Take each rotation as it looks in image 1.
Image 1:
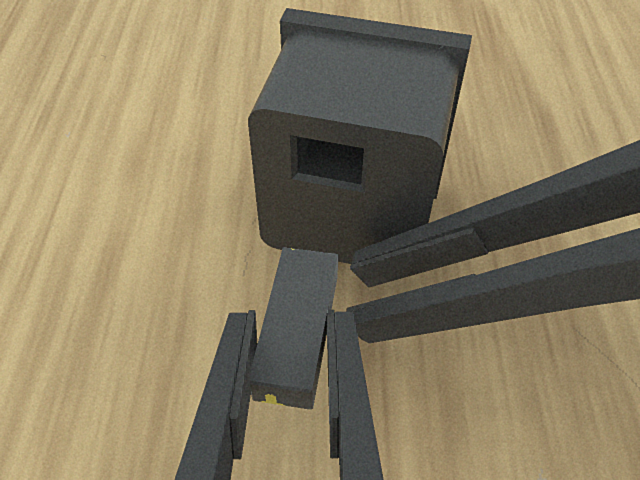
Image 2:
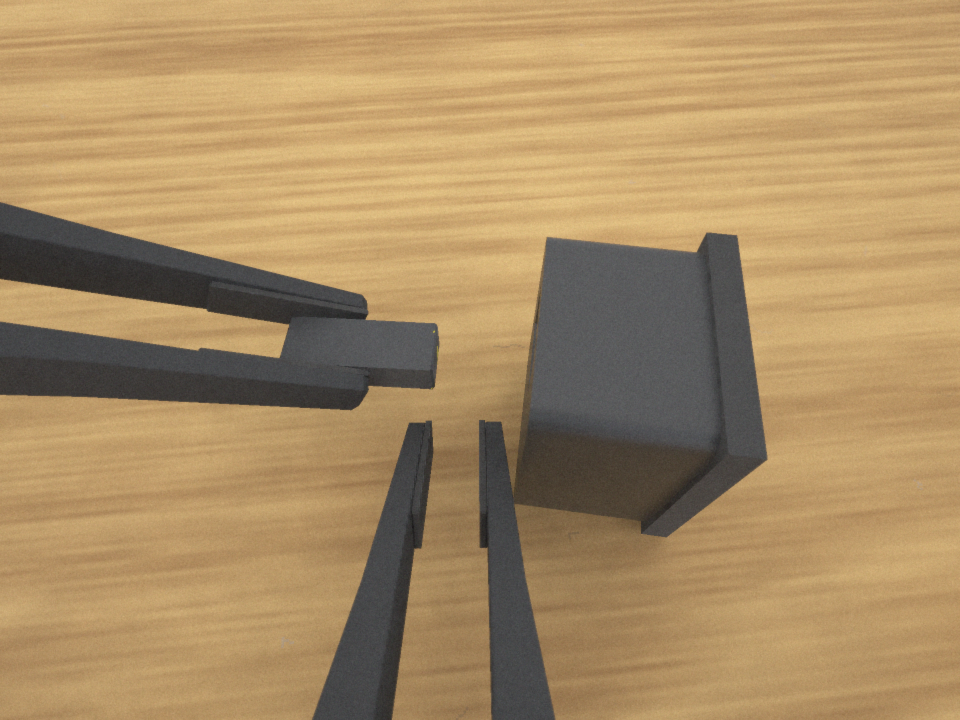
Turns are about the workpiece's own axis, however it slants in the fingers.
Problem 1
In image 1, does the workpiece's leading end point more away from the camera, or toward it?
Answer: Away
